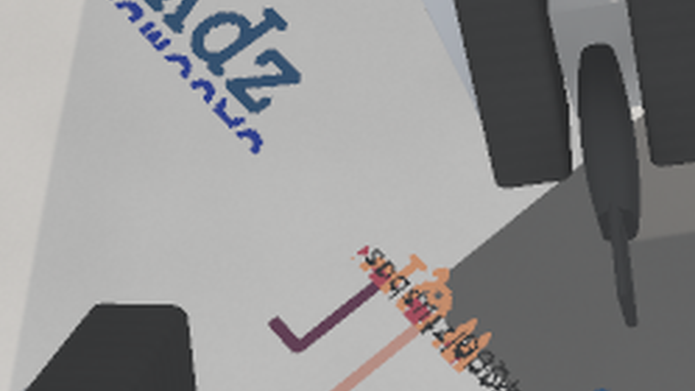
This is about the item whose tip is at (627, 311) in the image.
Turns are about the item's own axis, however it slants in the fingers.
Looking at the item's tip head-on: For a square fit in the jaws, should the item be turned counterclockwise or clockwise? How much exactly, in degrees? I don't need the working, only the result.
Clockwise, 3°
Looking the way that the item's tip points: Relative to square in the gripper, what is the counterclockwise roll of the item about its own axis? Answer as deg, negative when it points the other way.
-3
